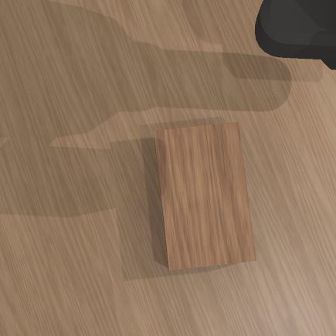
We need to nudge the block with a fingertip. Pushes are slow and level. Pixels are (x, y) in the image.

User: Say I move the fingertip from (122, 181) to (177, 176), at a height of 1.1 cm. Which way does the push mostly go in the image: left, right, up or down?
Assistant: right

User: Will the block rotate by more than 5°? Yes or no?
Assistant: Yes
